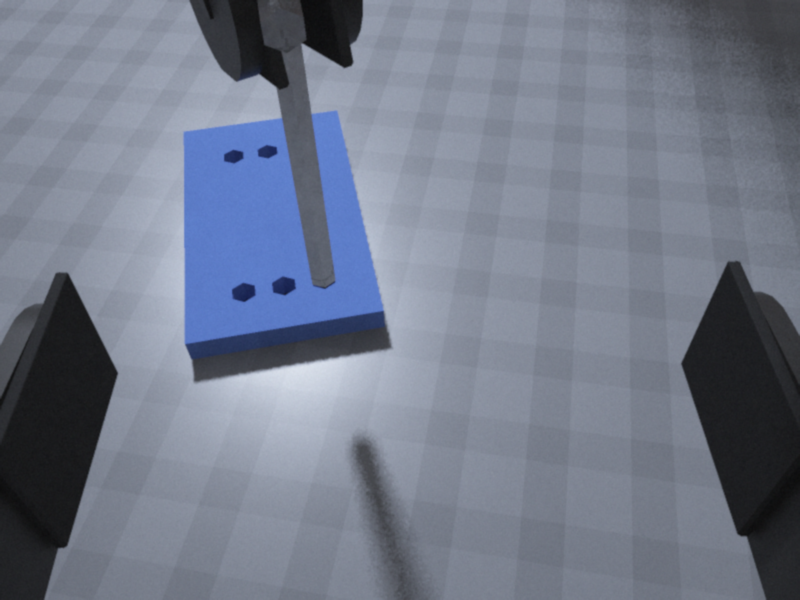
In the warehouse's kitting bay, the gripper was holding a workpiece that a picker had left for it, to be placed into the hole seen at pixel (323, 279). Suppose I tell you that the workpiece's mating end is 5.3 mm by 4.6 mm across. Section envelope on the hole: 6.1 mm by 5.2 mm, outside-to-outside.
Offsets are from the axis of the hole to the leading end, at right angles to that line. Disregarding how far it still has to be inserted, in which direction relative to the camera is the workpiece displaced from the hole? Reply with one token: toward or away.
toward
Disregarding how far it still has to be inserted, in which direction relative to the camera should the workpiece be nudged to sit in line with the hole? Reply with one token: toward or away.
away
